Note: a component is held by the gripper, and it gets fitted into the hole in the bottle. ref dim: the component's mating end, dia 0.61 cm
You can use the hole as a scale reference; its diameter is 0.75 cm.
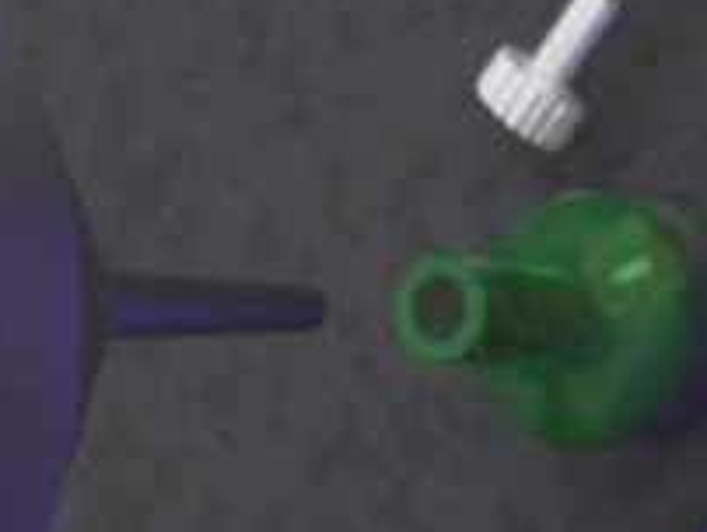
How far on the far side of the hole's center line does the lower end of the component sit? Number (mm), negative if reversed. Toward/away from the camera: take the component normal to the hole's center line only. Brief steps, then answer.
Tip at (308, 307), hole at (438, 308)
Gap along the axis ≈ 19.8 mm
Pushed straight in, it lands at (406, 316)
Its miss has a component of 31.6 px away from the camera
Scale that way ≈ 7.2 px/mm
Offset = 31.6 / 7.2 = 4.4 mm
Answer: 4.4
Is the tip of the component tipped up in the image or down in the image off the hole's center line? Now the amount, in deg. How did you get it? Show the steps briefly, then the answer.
Tip at (308, 307)
30 mm back along its center line: (133, 306)
If it were straight, that would be at (125, 290)
The difference has a component of 14.2 px down in the image
At about 11.06 px/mm, that's 14.2 / 11.06 = 1.3 mm
Its tail end leans asin(1.3 / 30) = 2° that way, so its tip points up in the image
Answer: 2° up
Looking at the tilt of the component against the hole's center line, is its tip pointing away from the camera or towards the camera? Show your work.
Tip at (308, 307)
30 mm back along its center line: (133, 306)
If it were straight, that would be at (125, 290)
The difference has a component of 8.3 px towards the camera
At about 8.0 px/mm, that's 8.3 / 8.0 = 1.0 mm
Its tail end leans asin(1.0 / 30) = 2° that way, so its tip points away from the camera
Answer: Away
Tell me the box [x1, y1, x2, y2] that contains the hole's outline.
[411, 274, 466, 341]
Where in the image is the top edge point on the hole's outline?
(441, 274)
